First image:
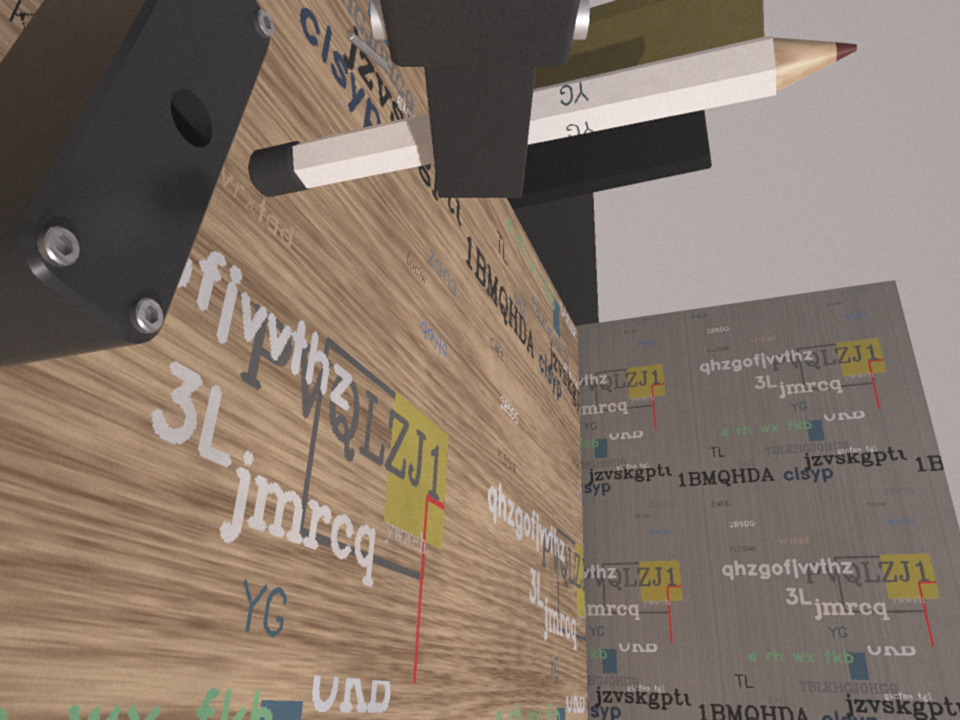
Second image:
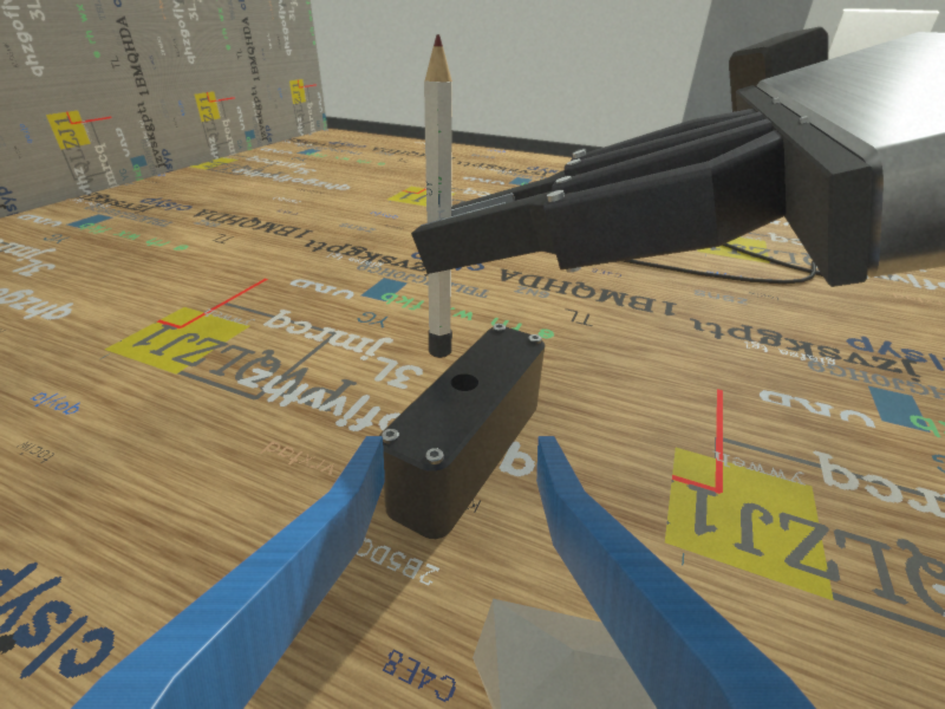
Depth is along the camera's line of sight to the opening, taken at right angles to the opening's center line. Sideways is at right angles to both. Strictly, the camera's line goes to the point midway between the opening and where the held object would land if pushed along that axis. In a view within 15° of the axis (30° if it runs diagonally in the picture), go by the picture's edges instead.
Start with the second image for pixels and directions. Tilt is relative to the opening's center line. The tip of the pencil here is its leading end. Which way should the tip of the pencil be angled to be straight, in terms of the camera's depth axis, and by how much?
Away from the camera, 2°
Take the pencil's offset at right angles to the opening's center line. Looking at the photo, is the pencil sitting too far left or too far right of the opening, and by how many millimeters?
Too far left, 10.1 mm
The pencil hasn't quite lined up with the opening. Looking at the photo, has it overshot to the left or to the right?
It has overshot to the left.
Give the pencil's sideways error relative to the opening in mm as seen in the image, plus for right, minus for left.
-10.1 mm
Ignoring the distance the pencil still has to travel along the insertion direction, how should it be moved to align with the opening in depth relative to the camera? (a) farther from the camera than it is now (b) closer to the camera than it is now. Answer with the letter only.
b
